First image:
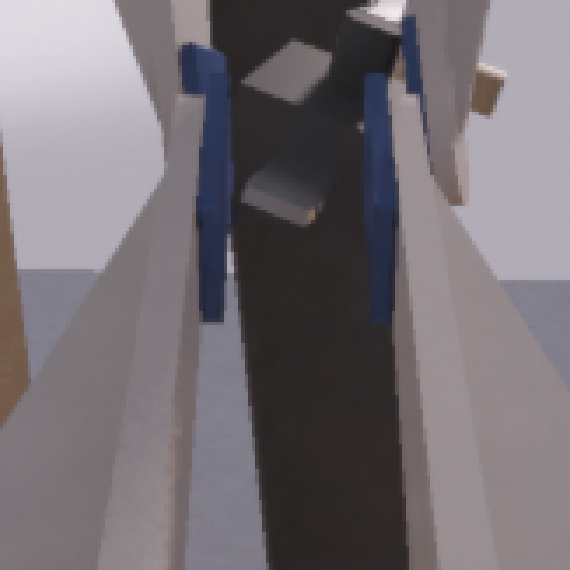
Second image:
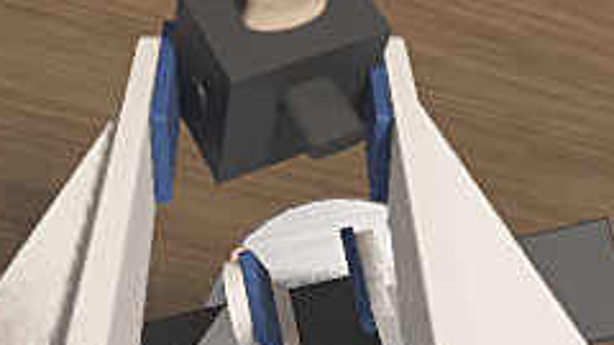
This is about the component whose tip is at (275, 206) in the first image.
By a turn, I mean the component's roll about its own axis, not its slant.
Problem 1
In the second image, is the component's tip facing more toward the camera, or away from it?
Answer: Away
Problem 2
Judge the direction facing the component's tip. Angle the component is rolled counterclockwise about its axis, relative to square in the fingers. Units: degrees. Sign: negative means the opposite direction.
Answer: -27
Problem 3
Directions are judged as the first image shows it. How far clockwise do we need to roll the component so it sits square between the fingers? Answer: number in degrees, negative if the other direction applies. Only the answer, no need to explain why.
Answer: -27
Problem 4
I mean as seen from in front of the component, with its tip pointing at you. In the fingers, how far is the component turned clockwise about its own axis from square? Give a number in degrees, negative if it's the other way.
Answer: 27
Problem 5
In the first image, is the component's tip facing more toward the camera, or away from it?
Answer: Toward
